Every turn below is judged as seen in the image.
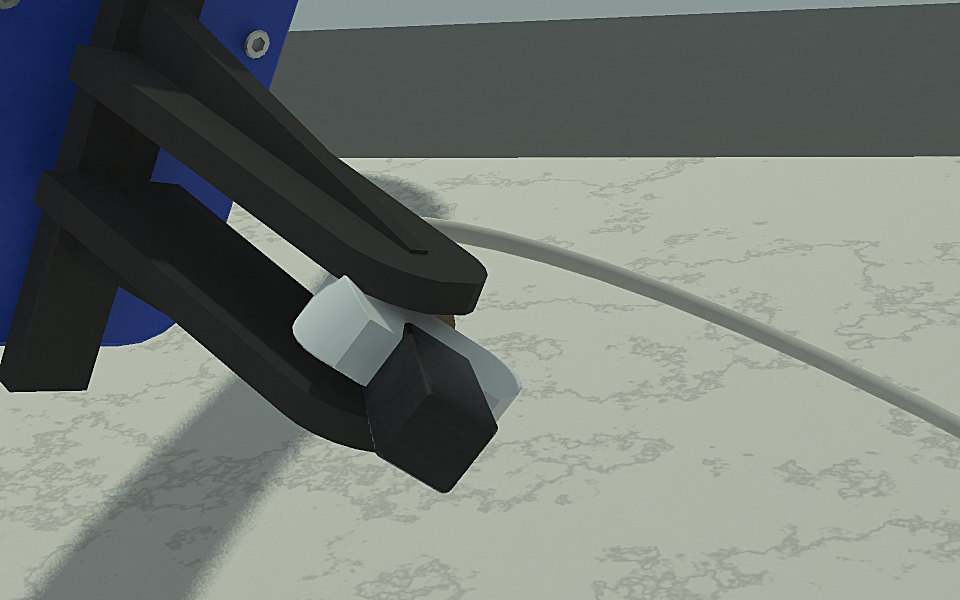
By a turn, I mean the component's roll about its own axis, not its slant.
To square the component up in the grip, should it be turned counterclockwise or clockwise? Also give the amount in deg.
counterclockwise, 17 degrees
